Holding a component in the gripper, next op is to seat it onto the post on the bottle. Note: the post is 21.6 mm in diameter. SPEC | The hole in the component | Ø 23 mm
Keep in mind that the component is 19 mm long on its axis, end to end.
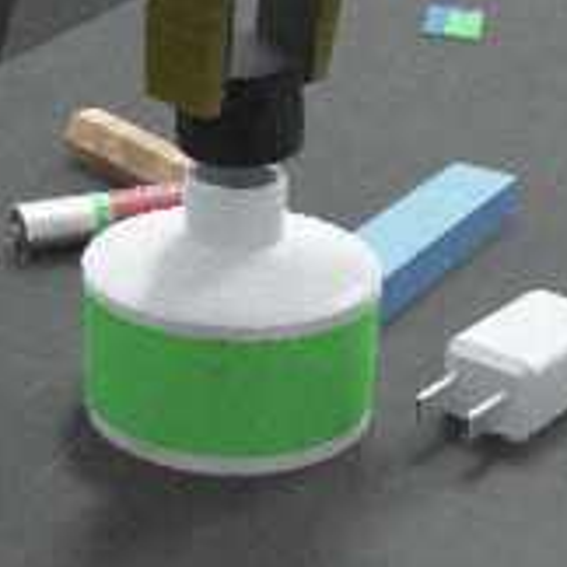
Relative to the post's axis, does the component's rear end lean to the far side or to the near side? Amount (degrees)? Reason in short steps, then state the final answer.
If it were straight, the component would be seen about 71° from end-on
It's seen about 67° from end-on
Its rear end leans 71 - 67 = 4° to the near side, so its lower end points to the far side
Answer: Near side, 4 degrees
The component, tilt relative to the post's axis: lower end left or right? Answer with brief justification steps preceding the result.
Lower end at (240, 141)
10 mm back along its center line: (238, 96)
If it were straight, that would be at (241, 94)
The difference has a component of 3.2 px left
At about 4.82 px/mm, that's 3.2 / 4.82 = 0.7 mm
Its rear end leans asin(0.7 / 10) = 4° that way, so its lower end points right
Answer: Right
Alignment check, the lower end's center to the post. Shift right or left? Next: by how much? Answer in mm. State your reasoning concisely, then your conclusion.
Lower end at (240, 141), post at (235, 173)
Gap along the axis ≈ 5.6 mm
Pushed straight on, it lands at (239, 167)
Its miss has a component of 3.5 px right
Scale that way ≈ 4.72 px/mm
Offset = 3.5 / 4.72 = 0.7 mm
Answer: Left, 0.7 mm
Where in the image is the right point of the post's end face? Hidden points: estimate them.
(284, 175)
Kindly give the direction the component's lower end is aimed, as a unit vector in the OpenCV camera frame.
[0.00, 0.79, 0.62]
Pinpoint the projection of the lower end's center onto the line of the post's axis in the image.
(236, 147)
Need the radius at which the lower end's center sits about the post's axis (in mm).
4.0 mm
